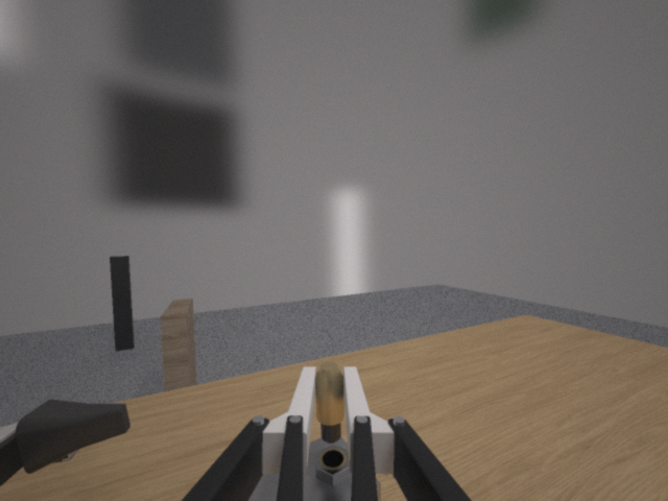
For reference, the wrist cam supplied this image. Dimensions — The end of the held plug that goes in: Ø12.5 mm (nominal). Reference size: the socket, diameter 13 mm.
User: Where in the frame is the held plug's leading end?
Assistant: (331, 438)
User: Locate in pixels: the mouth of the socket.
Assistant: (333, 458)
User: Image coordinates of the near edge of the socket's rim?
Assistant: (333, 467)
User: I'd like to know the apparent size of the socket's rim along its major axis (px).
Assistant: 22 px
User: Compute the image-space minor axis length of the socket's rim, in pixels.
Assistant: 18 px
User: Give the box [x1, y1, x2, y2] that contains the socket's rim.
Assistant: [322, 450, 343, 467]
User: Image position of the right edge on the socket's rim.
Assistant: (343, 458)
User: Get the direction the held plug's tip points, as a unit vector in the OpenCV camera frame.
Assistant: [0.03, 1.00, 0.04]
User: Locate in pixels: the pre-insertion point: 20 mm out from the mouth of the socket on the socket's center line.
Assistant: (332, 425)
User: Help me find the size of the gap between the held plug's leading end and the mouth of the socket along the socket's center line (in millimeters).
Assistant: 9.9 mm
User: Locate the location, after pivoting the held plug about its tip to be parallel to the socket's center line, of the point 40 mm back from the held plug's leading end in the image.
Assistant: (329, 373)
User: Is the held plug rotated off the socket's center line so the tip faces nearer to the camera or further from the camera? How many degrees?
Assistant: 0°
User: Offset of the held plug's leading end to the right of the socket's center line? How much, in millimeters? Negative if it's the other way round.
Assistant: -0.7
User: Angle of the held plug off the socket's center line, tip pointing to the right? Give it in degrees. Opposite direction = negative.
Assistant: 0
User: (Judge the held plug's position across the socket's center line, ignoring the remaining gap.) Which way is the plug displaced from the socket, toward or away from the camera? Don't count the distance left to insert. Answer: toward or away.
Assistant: away
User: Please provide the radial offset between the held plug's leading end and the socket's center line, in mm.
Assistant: 3.5 mm
